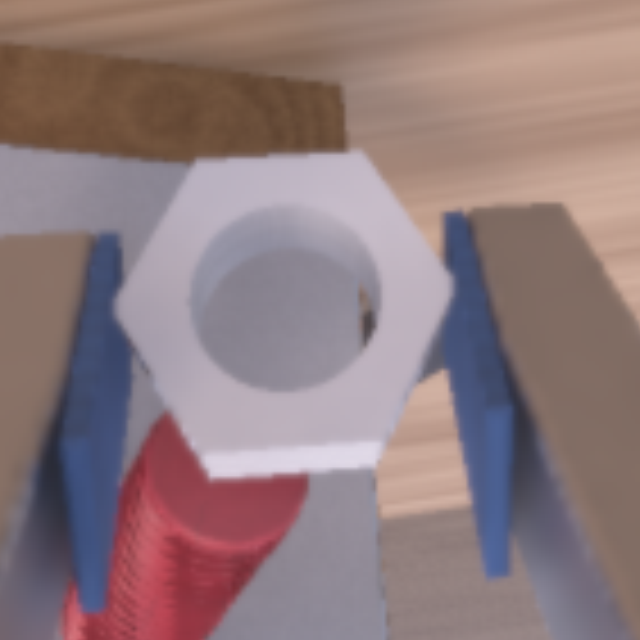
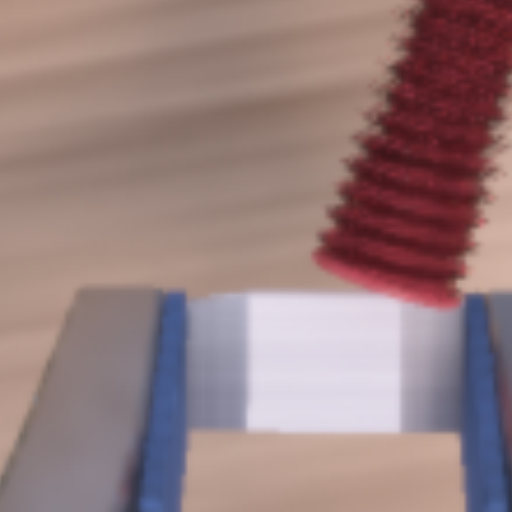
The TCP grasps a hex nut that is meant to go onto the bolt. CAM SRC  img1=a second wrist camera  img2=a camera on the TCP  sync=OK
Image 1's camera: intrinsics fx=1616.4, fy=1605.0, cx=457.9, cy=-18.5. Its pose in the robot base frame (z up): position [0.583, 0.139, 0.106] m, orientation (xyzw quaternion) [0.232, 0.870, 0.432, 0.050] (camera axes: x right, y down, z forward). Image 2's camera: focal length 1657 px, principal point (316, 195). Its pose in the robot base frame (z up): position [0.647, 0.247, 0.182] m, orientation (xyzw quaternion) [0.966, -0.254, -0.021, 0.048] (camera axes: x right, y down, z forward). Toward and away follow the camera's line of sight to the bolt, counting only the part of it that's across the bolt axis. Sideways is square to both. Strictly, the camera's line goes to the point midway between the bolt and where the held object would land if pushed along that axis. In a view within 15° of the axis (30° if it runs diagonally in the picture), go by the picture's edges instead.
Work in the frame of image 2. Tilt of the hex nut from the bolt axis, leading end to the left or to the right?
left

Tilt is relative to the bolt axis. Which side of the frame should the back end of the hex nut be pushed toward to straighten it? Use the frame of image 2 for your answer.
Left

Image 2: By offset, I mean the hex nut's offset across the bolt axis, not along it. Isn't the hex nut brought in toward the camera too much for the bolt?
No

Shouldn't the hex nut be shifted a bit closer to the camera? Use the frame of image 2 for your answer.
Yes

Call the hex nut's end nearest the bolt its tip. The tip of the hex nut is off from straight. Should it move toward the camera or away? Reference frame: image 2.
toward

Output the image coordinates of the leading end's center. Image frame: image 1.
(288, 333)

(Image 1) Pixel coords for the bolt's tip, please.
(230, 464)

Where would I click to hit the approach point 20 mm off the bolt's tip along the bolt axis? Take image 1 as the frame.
(316, 328)

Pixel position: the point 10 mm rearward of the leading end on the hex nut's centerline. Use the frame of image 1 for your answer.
(285, 296)

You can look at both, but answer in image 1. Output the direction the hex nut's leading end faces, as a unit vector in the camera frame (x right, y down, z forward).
[-0.08, 0.43, 0.90]

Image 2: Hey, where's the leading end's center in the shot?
(325, 300)

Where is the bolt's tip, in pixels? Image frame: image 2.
(383, 283)

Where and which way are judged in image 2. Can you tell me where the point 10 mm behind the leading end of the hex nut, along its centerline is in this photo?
(324, 428)

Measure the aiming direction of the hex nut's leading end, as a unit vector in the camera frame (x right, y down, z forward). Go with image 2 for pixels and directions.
[0.01, -0.99, 0.13]

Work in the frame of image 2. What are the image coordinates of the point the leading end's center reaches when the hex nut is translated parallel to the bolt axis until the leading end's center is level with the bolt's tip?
(340, 254)

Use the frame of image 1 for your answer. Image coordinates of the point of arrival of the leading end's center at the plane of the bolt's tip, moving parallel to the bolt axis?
(273, 357)
